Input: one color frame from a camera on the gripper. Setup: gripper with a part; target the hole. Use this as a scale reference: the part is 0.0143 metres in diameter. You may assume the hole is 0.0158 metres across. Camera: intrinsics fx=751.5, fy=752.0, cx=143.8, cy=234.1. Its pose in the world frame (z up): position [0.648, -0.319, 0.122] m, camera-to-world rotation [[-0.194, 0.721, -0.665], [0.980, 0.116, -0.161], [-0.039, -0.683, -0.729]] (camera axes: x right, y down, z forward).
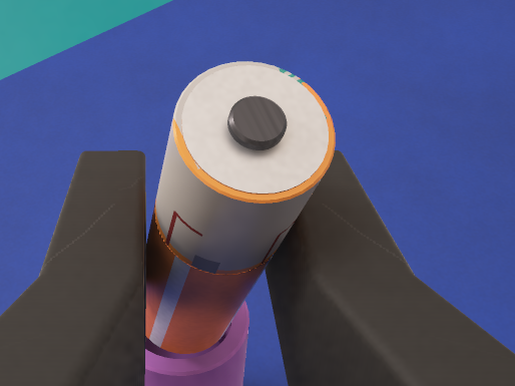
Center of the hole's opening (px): [179, 314]
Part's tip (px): [182, 307]
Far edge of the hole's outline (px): [179, 274]
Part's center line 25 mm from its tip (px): [209, 240]
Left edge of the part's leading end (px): [134, 305]
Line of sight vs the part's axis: 20°
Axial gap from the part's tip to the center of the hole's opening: 2 mm
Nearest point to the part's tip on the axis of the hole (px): [179, 304]
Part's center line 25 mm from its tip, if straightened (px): [182, 182]
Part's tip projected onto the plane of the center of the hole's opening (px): [182, 317]

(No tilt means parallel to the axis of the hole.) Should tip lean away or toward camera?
toward

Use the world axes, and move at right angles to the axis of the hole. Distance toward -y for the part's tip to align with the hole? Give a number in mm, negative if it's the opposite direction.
1

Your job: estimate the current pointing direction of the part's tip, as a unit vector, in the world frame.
[-0.30, -0.18, -0.94]

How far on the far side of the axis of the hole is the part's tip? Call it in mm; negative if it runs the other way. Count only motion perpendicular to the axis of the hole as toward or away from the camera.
0

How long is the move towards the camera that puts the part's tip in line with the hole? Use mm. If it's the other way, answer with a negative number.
0

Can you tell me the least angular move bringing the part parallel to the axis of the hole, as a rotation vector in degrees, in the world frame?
[10, -18, 0]

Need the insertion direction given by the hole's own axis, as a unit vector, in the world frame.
[0.00, 0.00, -1.00]

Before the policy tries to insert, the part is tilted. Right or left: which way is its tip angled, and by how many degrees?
Left, 7 degrees

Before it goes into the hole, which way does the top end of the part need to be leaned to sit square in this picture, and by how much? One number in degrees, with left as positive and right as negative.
7°
